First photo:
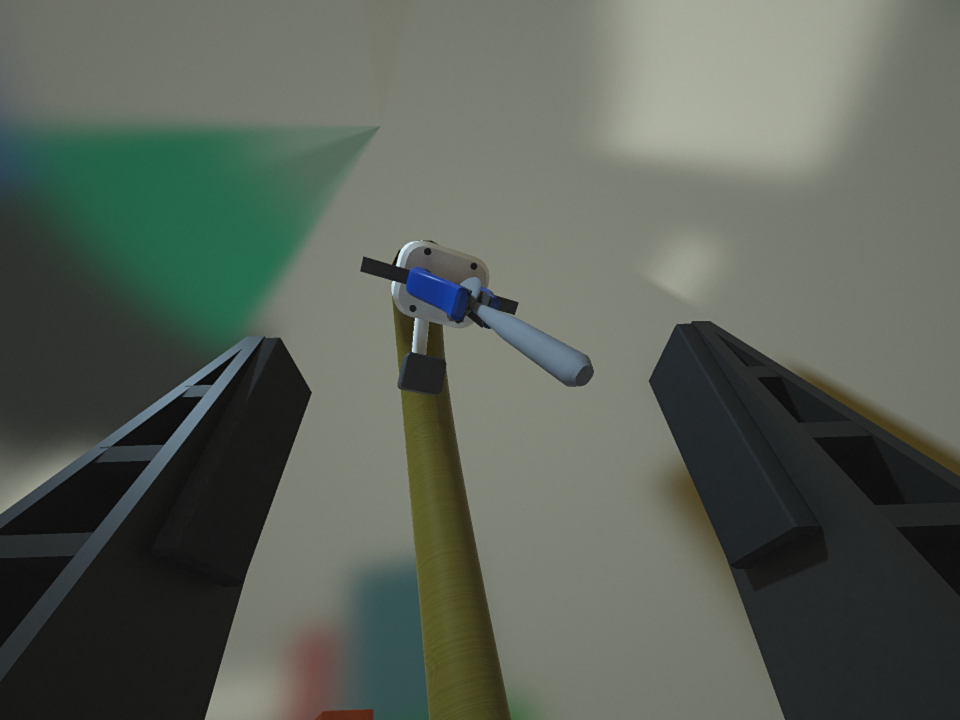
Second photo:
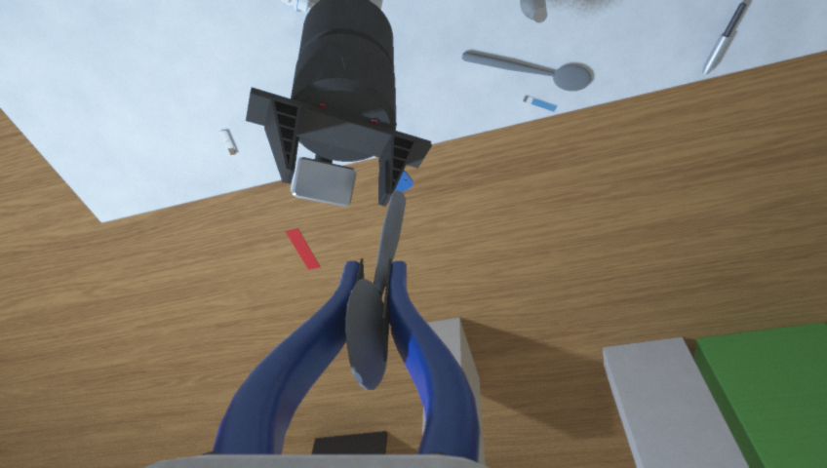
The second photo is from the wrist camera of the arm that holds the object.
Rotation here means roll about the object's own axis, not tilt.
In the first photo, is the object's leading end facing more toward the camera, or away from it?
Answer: toward
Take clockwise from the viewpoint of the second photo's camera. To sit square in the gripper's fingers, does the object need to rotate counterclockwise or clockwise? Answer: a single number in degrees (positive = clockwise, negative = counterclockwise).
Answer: 18.4
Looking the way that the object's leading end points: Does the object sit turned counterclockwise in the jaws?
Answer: yes
